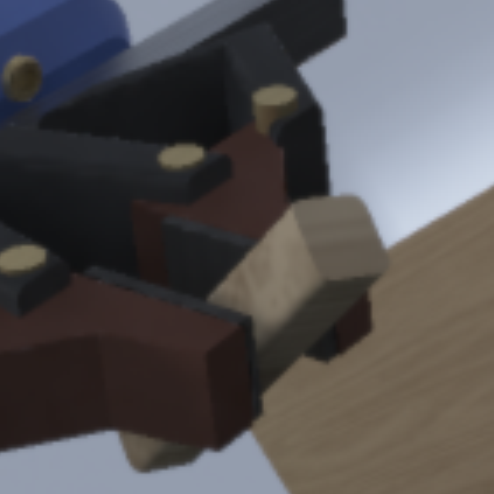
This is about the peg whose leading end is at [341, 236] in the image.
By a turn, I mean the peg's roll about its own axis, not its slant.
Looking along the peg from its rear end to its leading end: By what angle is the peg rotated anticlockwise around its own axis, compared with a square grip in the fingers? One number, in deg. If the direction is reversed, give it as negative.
23
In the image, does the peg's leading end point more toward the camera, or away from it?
toward
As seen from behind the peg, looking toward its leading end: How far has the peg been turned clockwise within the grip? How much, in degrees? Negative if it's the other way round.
-23
